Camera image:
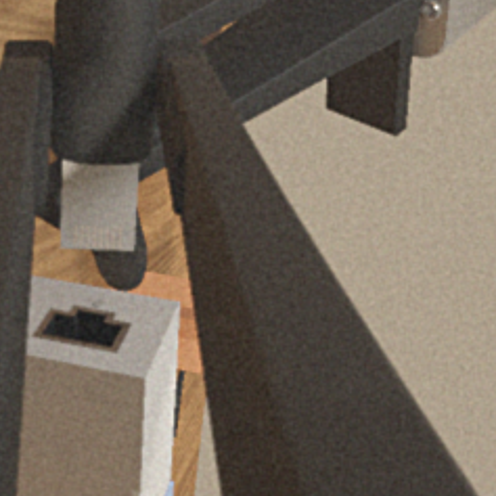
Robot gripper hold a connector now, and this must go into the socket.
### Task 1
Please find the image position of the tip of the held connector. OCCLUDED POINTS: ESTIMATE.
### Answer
[96, 241]

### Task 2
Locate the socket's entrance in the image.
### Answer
[82, 330]

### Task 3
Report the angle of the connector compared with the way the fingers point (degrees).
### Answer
98

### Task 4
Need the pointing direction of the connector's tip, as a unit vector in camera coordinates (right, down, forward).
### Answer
[-0.04, 0.97, 0.25]

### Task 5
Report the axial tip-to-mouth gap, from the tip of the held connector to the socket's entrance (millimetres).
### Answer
14.3

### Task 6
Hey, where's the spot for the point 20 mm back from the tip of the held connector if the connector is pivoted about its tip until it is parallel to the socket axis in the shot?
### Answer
[99, 124]

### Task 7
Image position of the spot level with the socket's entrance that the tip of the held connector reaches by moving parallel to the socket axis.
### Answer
[94, 319]

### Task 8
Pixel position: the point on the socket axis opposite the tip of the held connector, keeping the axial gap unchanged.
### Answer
[84, 250]

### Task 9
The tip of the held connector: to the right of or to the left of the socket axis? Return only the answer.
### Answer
Right

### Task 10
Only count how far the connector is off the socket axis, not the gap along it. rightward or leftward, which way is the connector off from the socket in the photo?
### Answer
rightward

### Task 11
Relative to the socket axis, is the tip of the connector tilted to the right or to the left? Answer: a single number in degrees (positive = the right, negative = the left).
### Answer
-1

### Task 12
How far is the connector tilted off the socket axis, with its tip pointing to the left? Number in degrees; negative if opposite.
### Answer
1

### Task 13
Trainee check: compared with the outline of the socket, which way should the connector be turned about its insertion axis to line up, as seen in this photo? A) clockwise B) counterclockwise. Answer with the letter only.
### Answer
A

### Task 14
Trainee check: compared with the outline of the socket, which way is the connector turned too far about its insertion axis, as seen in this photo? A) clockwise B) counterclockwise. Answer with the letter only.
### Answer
B

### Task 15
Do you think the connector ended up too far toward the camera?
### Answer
No

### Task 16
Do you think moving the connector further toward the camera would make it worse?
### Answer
No

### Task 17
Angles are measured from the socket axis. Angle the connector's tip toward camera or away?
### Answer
away

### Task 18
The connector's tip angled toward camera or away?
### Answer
toward
